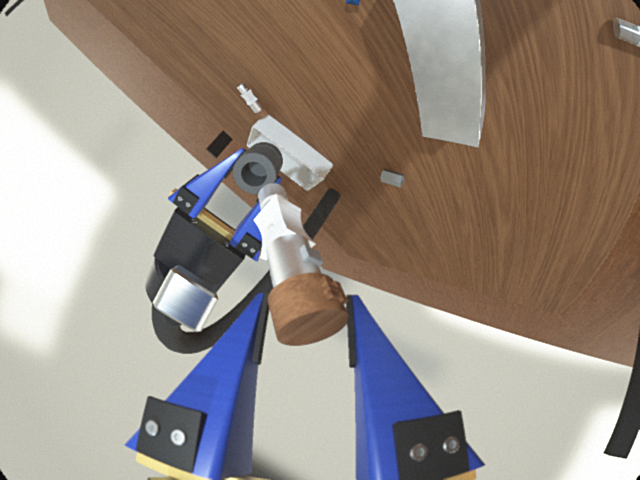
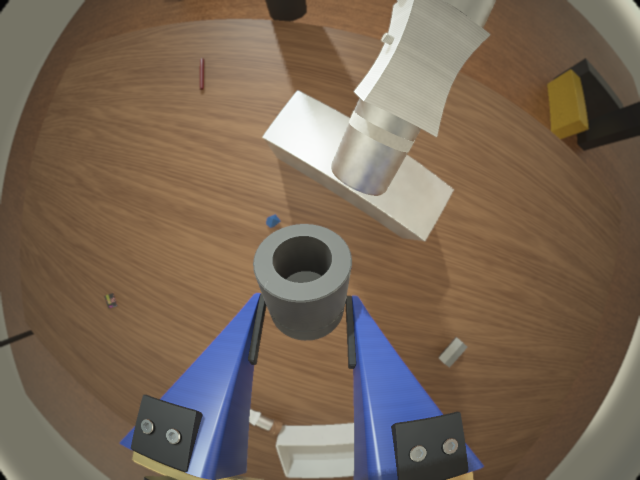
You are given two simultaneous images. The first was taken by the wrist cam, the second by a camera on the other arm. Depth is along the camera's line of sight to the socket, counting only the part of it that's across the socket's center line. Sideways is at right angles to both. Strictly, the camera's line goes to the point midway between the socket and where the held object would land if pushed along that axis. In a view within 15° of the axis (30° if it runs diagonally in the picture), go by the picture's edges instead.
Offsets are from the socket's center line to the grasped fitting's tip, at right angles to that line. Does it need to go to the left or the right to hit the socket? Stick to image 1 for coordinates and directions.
left

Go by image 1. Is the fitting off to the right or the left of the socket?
It's off to the right.

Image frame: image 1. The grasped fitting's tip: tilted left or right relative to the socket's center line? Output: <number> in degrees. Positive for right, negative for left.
-20

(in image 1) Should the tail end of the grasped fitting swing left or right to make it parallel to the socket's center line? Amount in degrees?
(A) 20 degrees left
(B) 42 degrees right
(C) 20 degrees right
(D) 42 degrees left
A
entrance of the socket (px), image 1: (253, 174)
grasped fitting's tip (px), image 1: (271, 194)
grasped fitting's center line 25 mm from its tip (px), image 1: (279, 221)
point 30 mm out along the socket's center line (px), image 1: (240, 193)
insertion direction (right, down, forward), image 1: [0.02, -0.59, 0.81]
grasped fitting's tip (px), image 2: (358, 178)
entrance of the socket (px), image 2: (302, 257)
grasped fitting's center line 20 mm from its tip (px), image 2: (393, 108)
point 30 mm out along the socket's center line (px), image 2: (294, 168)
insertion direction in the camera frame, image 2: [0.00, 0.68, 0.74]
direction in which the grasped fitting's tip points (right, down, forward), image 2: [-0.34, 0.71, 0.62]
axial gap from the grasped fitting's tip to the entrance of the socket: 22.6 mm
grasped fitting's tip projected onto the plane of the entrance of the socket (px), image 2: (350, 239)
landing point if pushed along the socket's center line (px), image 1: (278, 179)

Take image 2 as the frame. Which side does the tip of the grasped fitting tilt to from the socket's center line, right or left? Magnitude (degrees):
20 degrees left

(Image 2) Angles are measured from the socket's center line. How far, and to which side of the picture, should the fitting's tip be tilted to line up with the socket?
20° to the right
